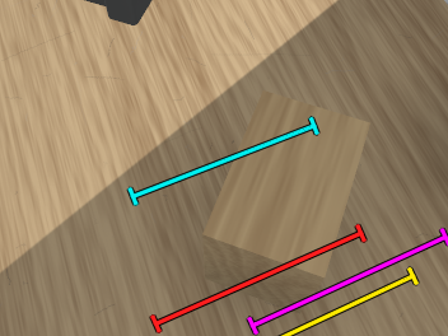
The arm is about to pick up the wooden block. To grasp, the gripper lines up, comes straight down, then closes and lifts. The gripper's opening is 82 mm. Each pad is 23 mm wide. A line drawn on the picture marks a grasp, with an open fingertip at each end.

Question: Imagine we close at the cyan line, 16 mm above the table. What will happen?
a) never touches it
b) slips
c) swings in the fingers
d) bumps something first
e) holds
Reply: b
